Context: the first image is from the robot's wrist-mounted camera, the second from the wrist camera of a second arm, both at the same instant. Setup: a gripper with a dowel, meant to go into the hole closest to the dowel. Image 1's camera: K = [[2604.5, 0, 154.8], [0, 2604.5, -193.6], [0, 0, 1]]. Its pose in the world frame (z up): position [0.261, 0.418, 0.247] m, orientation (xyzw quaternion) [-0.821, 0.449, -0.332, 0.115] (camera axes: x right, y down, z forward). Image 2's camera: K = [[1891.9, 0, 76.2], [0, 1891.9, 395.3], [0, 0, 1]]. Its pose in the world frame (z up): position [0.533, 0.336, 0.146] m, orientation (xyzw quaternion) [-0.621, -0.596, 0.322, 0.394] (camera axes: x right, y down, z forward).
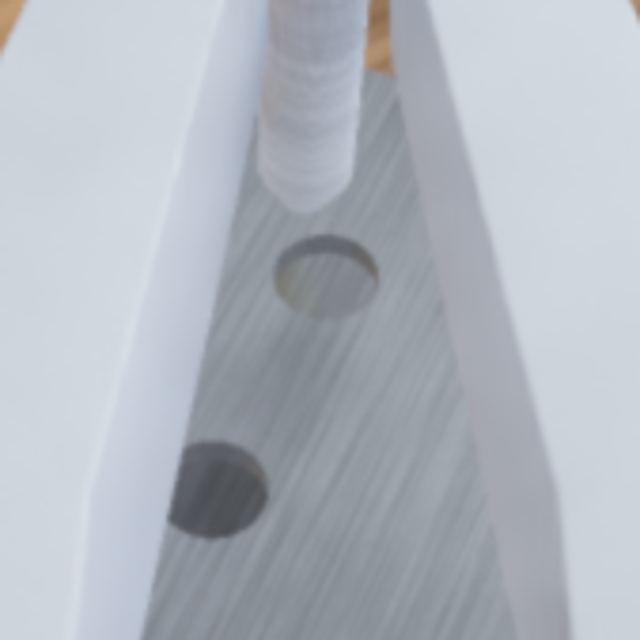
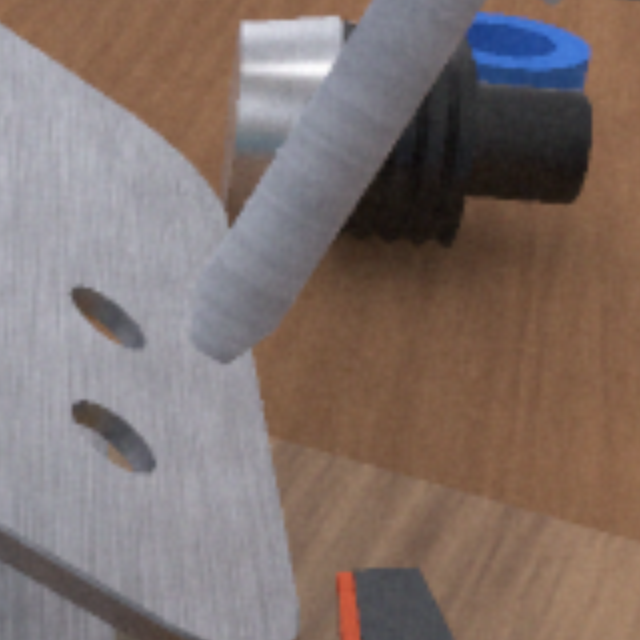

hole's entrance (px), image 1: (326, 276)
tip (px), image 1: (304, 191)
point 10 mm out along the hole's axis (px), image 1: (327, 204)
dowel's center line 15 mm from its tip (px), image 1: (310, 98)
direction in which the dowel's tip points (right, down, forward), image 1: [0.01, 0.62, 0.79]
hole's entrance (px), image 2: (113, 437)
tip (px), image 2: (208, 350)
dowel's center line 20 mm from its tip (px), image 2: (331, 155)
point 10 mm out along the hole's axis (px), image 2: (181, 356)
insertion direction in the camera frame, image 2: [-0.58, 0.71, 0.39]
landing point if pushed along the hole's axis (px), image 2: (129, 443)
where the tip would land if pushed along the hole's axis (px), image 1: (303, 275)

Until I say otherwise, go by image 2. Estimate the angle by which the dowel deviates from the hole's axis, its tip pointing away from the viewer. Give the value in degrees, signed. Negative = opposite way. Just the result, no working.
-6

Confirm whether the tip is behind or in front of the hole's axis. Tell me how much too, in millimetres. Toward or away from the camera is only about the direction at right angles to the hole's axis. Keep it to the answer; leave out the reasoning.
behind, 1.3 mm

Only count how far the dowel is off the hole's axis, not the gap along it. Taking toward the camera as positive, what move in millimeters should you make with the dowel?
1.3 mm

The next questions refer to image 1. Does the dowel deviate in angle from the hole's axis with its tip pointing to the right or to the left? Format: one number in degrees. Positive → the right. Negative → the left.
-2
